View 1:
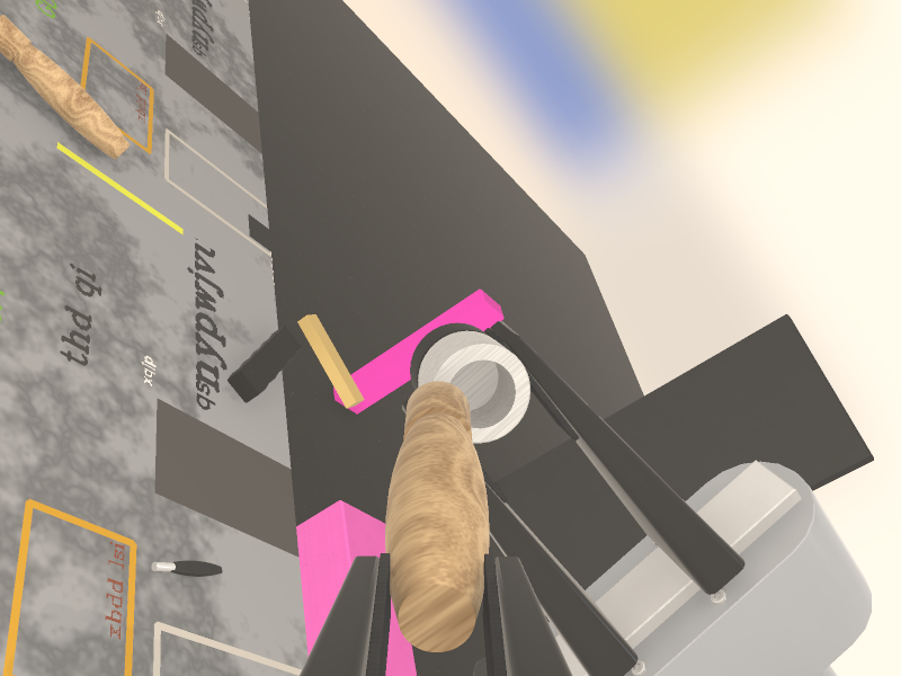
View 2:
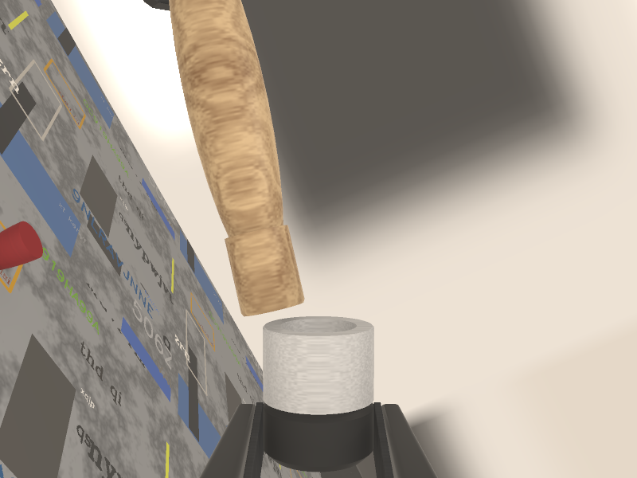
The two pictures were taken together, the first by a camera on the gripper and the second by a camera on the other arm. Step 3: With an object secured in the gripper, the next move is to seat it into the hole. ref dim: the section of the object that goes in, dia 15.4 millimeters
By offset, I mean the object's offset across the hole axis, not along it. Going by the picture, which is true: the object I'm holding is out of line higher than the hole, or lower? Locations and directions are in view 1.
lower
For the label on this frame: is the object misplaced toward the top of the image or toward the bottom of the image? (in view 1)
Bottom
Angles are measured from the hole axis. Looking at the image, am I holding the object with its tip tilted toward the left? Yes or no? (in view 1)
No
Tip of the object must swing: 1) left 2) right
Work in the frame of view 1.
1
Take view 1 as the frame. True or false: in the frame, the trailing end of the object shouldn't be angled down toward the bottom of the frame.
True
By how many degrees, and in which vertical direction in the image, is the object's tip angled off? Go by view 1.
5° up
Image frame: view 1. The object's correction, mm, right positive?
11.7 mm
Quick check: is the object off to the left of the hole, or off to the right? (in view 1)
It's off to the left.
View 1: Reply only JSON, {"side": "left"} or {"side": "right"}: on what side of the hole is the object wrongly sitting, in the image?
{"side": "left"}
